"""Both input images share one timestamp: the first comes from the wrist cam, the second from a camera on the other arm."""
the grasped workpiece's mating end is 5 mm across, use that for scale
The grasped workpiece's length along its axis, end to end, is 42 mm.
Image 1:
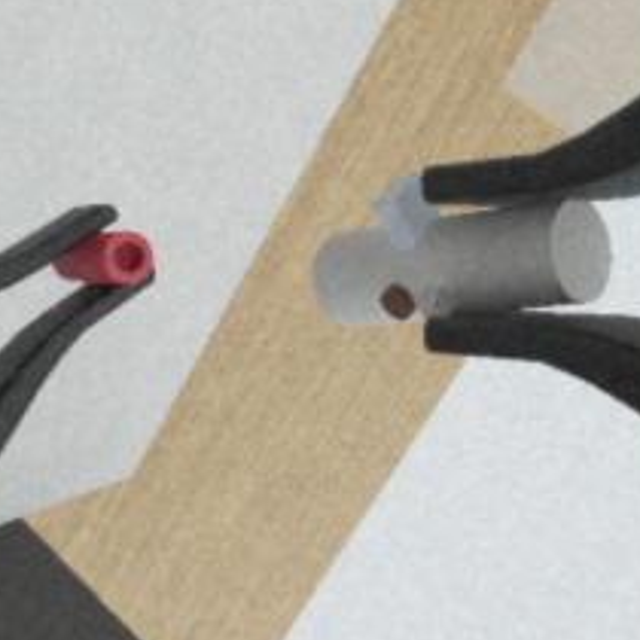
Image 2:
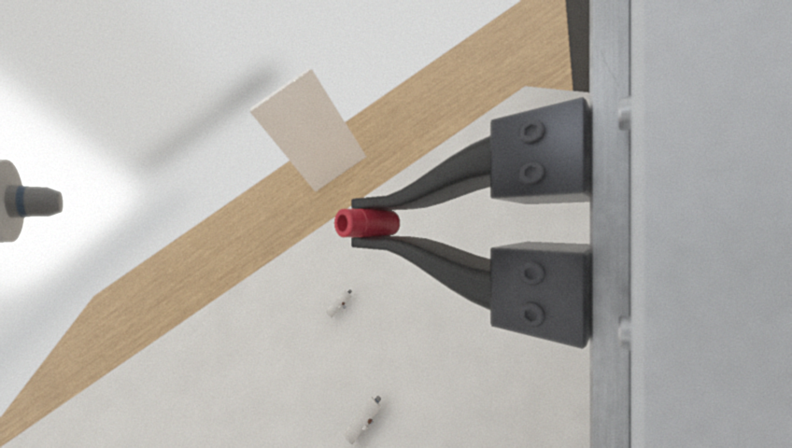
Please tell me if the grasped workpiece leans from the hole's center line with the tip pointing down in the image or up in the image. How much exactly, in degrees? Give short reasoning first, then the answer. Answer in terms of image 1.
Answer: Tip at (325, 281)
30 mm back along its center line: (495, 260)
If it were straight, that would be at (481, 283)
The difference has a component of 22.6 px up in the image
At about 8.78 px/mm, that's 22.6 / 8.78 = 2.6 mm
Its back end leans asin(2.6 / 30) = 5° that way, so its tip points down in the image
=> down, 5 degrees

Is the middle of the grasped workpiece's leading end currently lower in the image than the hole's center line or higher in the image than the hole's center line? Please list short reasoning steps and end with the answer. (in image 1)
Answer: Tip at (325, 281), hole at (129, 256)
Gap along the axis ≈ 59.4 mm
Pushed straight in, it lands at (130, 279)
Its miss has a component of 22.6 px down in the image
Scale that way ≈ 5.57 px/mm
Offset = 22.6 / 5.57 = 4.1 mm
=> lower

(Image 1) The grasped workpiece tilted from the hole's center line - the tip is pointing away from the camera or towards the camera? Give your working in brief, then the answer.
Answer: If it were straight, the grasped workpiece would be seen about 35° from end-on
It's seen about 40° from end-on
Its back end leans 40 - 35 = 5° away from the camera, so its tip points towards the camera
=> towards

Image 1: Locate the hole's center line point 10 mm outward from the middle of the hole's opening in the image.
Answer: (154, 256)

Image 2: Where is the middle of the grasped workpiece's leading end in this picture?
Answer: (61, 202)

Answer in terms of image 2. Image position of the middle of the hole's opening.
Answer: (342, 223)

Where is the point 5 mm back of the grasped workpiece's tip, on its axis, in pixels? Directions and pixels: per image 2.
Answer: (11, 201)

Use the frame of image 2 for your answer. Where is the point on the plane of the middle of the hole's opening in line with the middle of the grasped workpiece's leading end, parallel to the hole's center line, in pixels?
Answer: (346, 212)
